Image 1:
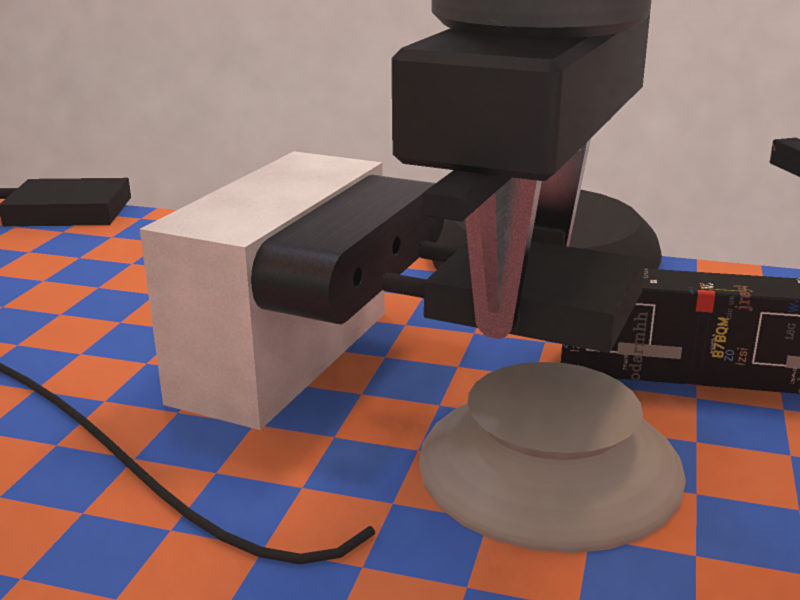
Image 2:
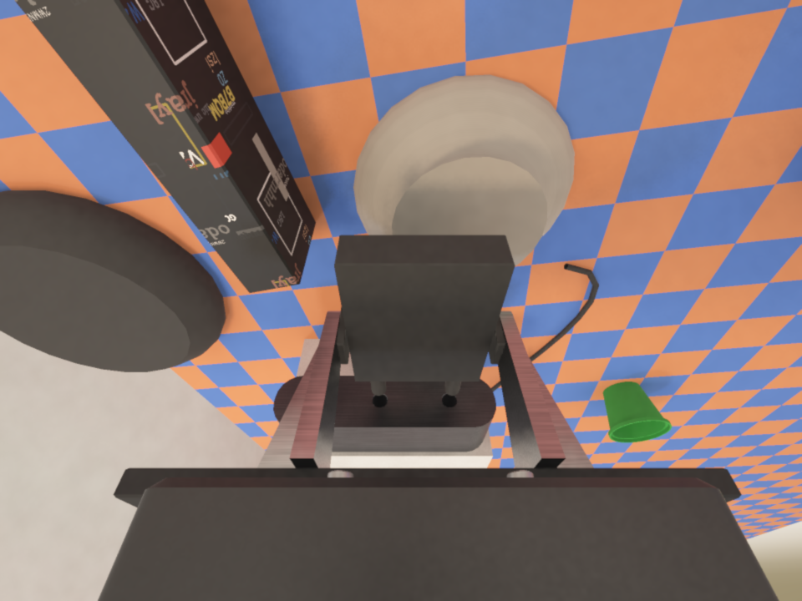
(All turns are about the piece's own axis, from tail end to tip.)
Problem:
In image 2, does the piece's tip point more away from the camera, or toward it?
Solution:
away
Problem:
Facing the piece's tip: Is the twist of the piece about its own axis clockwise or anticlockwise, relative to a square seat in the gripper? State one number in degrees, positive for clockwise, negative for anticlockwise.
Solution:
0
